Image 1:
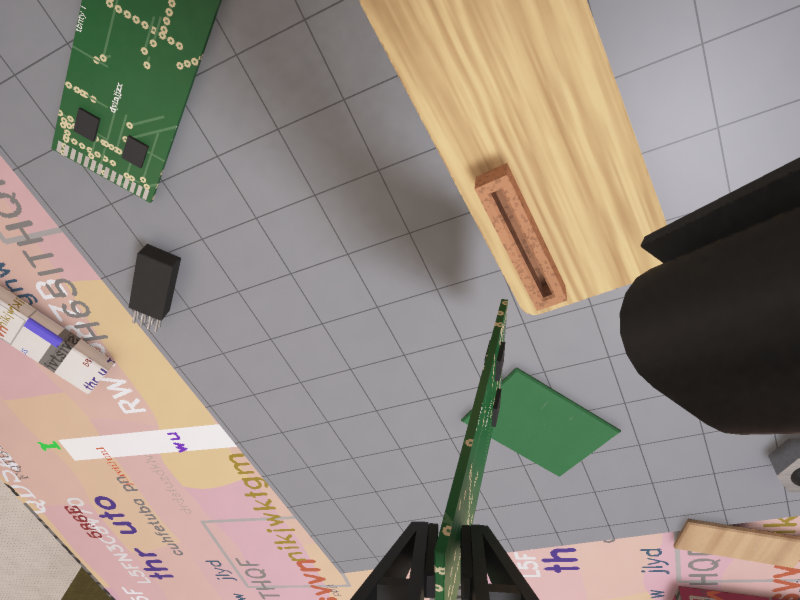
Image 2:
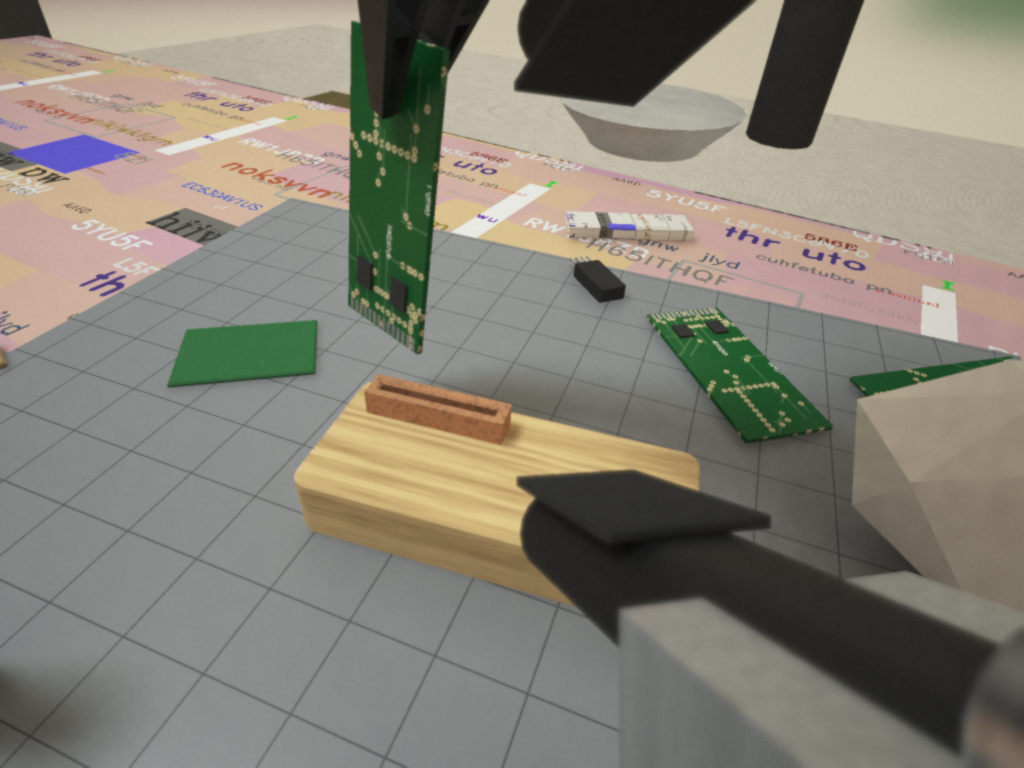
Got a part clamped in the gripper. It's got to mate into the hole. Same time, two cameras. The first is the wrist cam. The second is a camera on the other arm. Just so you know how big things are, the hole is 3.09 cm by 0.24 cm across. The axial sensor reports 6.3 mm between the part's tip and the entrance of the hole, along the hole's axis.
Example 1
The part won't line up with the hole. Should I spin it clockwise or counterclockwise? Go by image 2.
Spin it 27° counterclockwise.

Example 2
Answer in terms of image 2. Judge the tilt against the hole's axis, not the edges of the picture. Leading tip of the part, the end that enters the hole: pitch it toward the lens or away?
Away

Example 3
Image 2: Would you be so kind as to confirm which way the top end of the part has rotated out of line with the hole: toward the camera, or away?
Away

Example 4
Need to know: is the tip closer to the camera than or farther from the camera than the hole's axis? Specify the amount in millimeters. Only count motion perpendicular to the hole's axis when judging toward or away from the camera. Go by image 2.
Farther, 22.7 mm

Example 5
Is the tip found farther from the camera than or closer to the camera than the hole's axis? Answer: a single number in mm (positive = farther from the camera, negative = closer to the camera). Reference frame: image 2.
22.7

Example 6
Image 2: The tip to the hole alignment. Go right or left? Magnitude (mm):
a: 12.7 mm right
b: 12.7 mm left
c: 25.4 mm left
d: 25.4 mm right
a

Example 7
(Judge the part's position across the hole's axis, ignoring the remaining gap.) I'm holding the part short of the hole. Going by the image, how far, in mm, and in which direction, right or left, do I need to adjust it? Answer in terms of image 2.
12.7 mm, right

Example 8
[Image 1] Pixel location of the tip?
(501, 349)

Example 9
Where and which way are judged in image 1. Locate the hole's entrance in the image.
(523, 247)

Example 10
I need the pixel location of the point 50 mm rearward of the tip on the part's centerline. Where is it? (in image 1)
(462, 510)

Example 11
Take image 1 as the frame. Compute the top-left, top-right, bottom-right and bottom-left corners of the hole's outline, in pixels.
(490, 194), (500, 190), (552, 295), (543, 299)

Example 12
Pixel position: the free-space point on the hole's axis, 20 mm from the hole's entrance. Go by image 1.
(524, 294)

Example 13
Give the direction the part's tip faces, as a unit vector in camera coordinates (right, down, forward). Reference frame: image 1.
[0.28, -0.53, 0.80]

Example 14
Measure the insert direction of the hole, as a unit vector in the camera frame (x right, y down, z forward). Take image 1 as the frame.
[0.15, -0.56, 0.81]

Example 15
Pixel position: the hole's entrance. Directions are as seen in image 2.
(437, 398)

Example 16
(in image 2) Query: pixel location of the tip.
(383, 328)

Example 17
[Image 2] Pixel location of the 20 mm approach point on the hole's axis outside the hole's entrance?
(435, 331)

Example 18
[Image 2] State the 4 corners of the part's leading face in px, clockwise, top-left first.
(348, 306), (352, 304), (422, 353), (417, 355)

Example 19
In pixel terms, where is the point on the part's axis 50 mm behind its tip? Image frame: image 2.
(392, 134)

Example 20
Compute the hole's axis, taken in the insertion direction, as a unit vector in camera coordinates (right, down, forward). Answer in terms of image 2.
[-0.05, 0.78, 0.63]

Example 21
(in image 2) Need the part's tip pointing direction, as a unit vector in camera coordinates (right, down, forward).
[-0.16, 0.81, 0.56]

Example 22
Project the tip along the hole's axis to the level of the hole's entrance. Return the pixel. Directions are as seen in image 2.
(385, 348)

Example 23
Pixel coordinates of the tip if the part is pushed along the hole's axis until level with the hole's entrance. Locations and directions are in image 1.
(501, 333)

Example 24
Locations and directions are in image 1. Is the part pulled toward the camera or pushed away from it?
pushed
